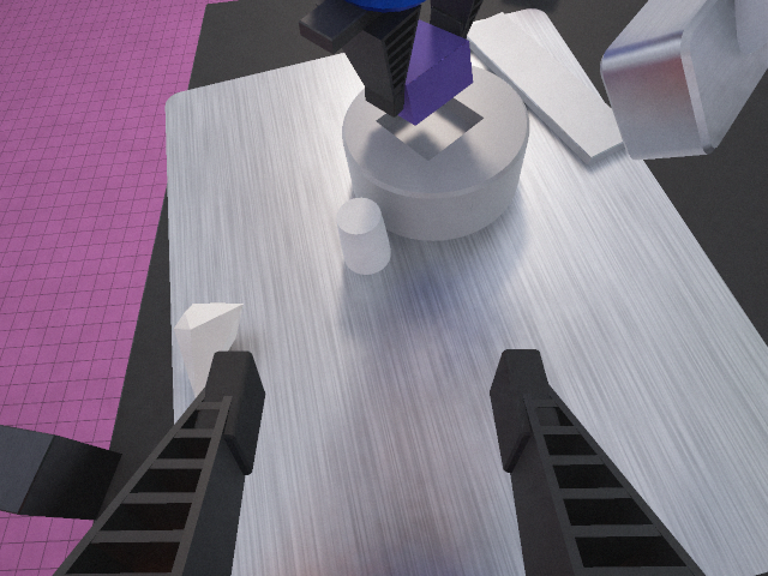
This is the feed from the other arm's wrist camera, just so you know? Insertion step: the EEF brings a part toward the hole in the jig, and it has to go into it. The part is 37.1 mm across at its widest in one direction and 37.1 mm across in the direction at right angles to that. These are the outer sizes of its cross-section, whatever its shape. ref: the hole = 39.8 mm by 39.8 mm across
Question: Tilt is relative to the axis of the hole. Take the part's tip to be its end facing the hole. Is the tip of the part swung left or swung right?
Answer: It's swung right.
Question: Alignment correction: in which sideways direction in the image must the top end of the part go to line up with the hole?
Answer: Right
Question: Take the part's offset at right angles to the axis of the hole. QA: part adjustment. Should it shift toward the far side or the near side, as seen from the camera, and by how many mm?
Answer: Near side, 3.5 mm
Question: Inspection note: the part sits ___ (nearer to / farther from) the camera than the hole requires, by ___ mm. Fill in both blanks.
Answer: Farther from, 3.5 mm
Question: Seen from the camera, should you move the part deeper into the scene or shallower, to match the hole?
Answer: Shallower
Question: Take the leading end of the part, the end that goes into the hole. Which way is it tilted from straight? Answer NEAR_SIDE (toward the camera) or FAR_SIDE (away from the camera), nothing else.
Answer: NEAR_SIDE
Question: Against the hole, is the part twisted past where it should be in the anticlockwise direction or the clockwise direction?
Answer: clockwise
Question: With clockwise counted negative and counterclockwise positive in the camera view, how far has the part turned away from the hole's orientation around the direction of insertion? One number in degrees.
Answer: -2°
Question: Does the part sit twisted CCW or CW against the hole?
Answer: It sits twisted 2° CW.
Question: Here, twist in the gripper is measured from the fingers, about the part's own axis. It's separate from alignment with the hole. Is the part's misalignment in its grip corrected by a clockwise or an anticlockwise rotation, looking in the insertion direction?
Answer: Anticlockwise
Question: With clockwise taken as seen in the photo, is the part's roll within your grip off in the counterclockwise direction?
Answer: No
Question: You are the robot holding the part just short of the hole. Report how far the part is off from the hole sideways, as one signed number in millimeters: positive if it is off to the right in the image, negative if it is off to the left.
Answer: -4.6 mm
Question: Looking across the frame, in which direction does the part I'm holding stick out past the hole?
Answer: To the left.
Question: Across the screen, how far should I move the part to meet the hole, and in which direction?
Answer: 4.6 mm to the right
